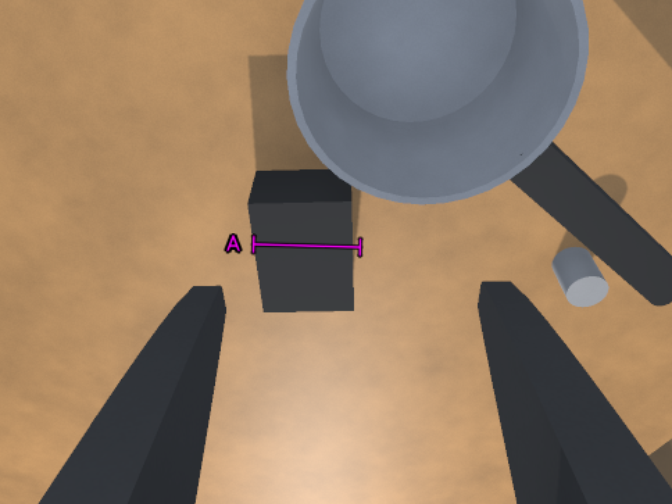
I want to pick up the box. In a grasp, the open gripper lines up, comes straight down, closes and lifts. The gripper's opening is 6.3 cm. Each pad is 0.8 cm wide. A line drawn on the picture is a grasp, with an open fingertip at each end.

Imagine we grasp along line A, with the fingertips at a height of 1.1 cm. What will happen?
It's held firmly, and lifts cleanly.
